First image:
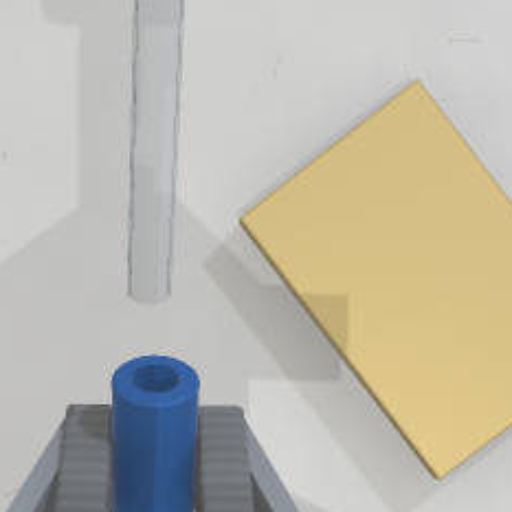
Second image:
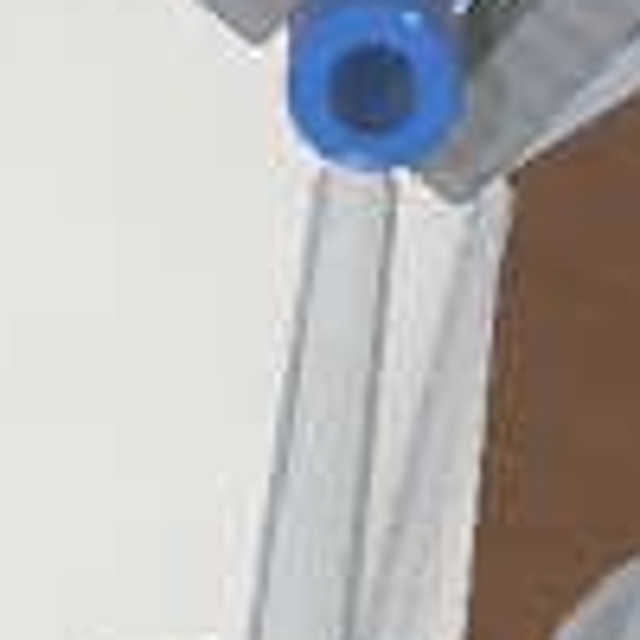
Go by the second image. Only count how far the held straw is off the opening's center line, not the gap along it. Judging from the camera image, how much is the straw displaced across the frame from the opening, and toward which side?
1.1 mm toward the left
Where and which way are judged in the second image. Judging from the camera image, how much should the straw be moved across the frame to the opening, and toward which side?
1.1 mm toward the right
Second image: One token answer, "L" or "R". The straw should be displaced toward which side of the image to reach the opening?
R
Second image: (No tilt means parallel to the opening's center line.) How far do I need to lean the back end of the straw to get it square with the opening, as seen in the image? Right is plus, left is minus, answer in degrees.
3°
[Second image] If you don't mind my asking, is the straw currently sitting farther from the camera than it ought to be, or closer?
farther
